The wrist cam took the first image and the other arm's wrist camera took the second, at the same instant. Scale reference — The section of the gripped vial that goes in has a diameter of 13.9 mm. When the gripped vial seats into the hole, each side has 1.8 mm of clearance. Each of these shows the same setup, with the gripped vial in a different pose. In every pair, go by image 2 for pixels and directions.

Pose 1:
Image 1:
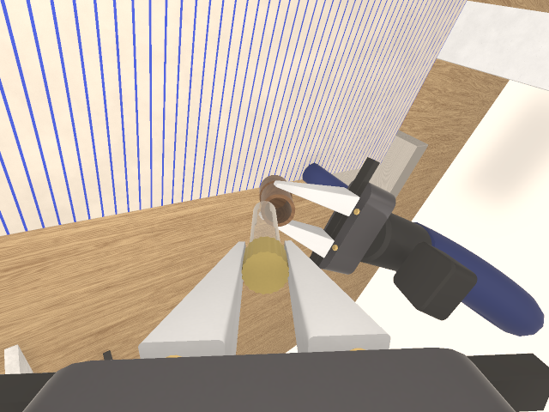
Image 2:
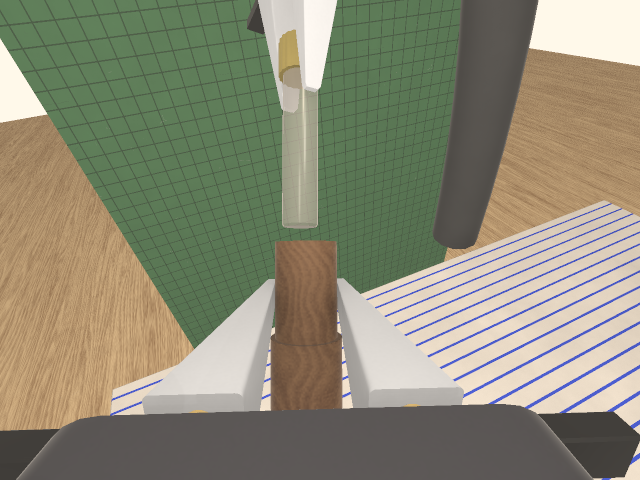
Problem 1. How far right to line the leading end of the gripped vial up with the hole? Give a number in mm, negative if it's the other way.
2.1
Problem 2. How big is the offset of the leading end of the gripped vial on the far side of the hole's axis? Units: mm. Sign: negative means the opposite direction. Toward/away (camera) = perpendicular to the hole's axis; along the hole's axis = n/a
8.7
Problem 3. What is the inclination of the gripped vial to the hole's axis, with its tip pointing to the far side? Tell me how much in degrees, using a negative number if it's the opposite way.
0
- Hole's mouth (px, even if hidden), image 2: (305, 241)

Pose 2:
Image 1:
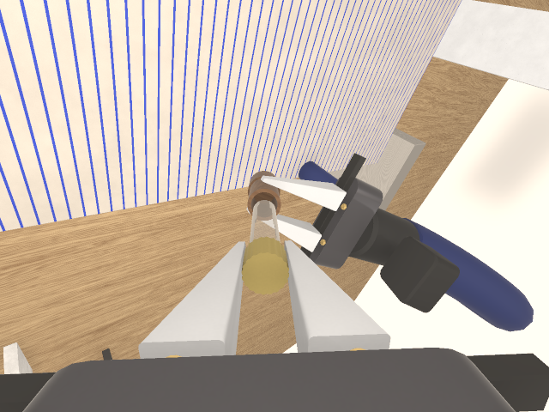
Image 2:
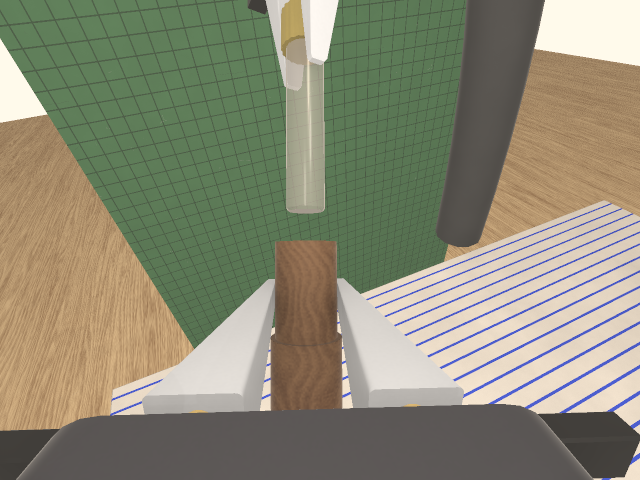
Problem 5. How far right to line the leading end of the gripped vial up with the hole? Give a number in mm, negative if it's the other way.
0.0
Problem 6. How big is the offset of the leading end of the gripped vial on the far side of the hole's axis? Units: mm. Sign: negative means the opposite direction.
0.0
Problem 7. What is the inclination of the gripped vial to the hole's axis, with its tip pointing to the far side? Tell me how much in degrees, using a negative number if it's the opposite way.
0
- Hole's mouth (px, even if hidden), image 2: (305, 241)

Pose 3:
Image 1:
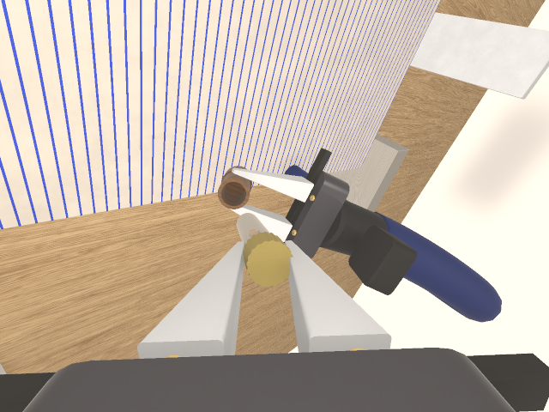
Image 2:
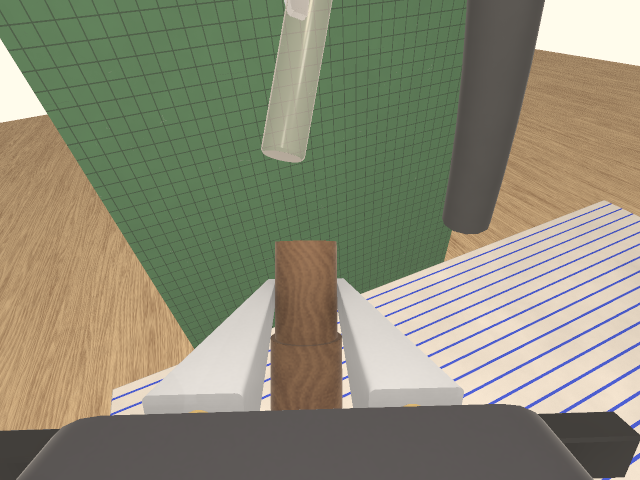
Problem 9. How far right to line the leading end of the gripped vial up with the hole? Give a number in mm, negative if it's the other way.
7.7
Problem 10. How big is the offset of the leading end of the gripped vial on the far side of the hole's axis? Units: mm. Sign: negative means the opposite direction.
-14.3
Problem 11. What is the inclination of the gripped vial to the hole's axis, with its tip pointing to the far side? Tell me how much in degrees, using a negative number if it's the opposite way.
4
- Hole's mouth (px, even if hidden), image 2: (305, 241)
